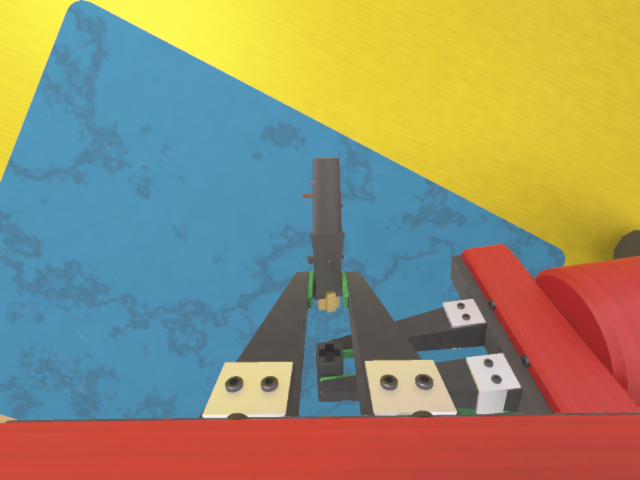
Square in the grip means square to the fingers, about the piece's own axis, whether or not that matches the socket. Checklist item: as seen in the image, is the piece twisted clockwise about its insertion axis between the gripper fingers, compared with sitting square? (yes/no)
No
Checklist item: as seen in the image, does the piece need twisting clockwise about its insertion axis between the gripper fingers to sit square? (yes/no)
Yes
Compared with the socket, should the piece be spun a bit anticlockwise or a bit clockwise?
clockwise
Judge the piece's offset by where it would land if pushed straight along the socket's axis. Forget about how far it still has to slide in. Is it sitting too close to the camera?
No
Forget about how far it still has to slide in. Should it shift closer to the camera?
Yes
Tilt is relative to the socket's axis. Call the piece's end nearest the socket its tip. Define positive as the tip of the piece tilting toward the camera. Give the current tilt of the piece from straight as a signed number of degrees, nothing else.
15
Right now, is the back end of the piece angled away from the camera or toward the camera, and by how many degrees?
Away from the camera, 15 degrees
